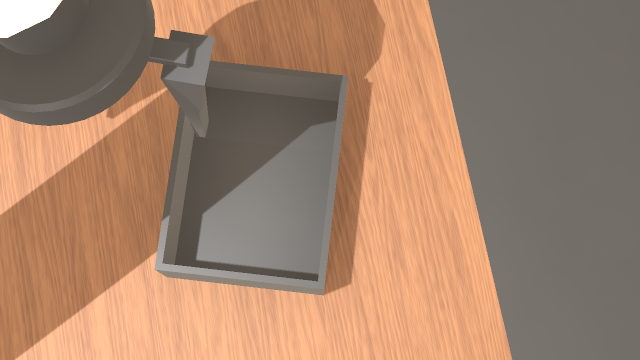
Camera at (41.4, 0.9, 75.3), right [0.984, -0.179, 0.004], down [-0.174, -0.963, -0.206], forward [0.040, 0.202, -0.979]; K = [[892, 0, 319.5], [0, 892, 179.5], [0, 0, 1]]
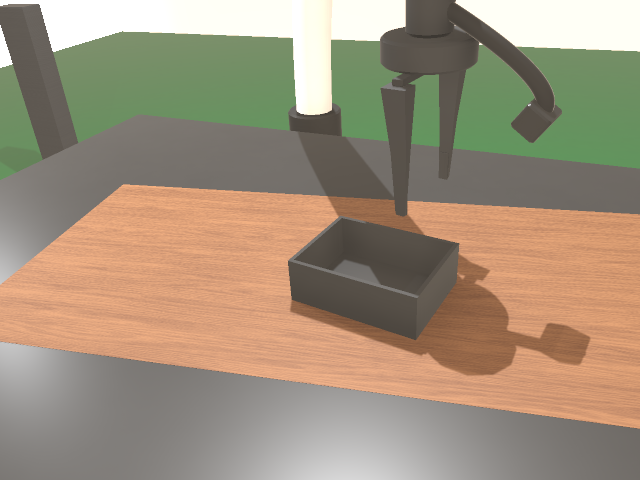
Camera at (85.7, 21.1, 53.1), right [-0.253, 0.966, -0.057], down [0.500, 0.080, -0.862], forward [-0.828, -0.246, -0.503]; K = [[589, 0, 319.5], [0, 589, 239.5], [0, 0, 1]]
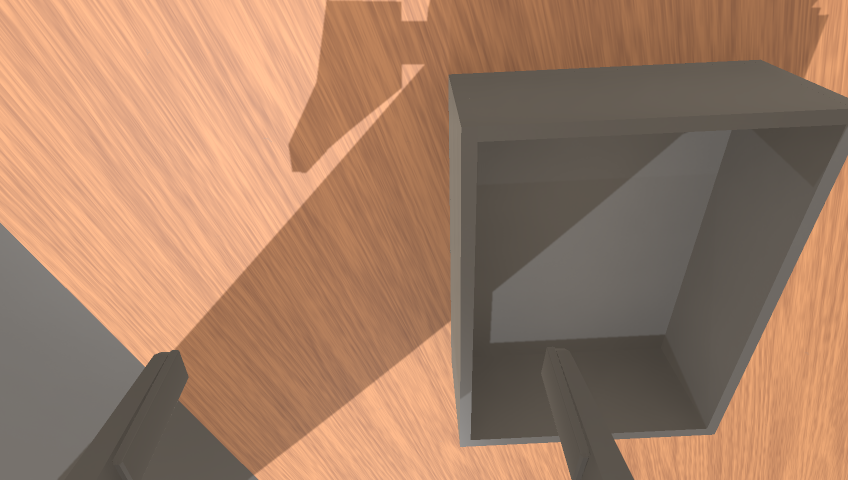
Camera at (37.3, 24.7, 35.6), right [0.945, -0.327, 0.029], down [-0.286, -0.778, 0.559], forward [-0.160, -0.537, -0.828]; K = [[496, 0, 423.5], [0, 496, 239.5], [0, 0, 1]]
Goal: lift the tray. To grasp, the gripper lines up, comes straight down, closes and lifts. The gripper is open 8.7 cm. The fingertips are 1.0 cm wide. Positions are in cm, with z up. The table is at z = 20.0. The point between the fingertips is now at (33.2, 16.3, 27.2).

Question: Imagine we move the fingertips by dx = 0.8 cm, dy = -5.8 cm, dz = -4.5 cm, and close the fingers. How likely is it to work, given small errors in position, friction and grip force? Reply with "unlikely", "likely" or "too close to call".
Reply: likely
